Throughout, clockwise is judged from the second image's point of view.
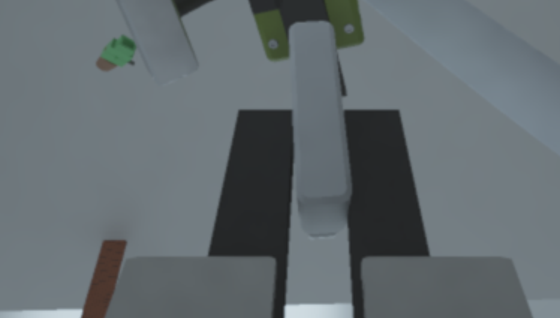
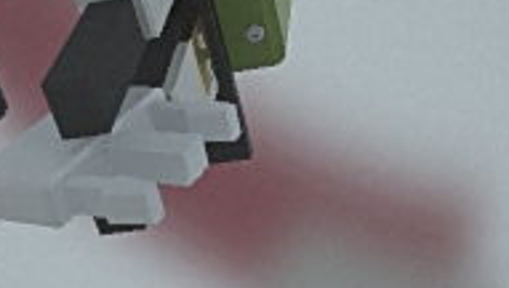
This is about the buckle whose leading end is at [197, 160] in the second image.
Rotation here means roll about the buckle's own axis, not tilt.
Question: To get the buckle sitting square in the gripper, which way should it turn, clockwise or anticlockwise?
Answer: Anticlockwise
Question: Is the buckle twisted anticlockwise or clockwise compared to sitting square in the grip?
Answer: Clockwise
